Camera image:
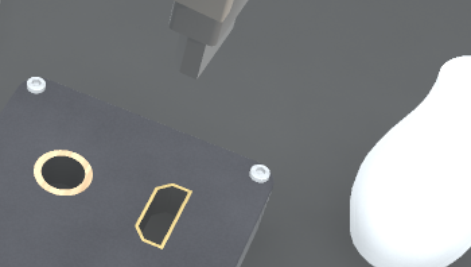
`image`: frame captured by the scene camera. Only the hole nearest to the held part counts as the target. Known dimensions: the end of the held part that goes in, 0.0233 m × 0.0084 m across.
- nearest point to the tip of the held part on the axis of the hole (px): (205, 49)
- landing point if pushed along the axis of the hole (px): (156, 211)
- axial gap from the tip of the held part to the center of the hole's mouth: 0.0714 m
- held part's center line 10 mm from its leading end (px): (207, 20)

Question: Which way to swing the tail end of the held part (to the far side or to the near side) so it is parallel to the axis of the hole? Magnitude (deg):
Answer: near side, 1 degree

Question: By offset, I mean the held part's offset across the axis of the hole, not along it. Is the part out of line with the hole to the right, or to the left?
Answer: left

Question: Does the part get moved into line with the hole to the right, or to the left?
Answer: right

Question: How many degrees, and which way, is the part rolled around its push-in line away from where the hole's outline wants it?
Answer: 4° clockwise.
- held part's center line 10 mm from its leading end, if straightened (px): (207, 20)
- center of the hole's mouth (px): (161, 213)
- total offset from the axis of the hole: 0.0015 m
